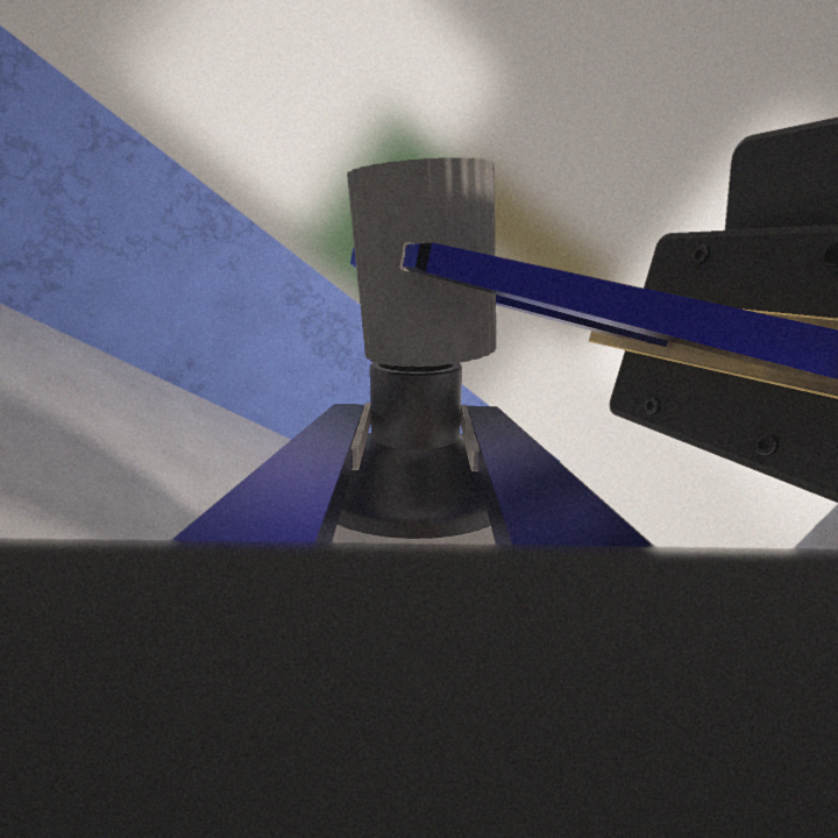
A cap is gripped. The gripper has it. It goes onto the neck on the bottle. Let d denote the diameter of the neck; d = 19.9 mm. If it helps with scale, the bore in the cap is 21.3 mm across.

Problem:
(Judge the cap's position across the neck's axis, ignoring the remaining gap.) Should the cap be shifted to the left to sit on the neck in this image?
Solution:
Yes

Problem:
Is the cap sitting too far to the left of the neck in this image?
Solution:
No

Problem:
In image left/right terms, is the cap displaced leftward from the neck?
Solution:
No

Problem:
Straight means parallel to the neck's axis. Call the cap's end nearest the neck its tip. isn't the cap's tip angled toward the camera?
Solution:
no

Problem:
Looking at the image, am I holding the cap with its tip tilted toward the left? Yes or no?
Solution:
No

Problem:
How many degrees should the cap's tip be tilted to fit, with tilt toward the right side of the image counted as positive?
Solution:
-4°

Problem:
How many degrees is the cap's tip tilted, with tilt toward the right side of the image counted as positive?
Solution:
4°

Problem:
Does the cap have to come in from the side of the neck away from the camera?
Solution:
No

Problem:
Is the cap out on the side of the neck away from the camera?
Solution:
No

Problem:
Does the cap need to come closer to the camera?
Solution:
No.
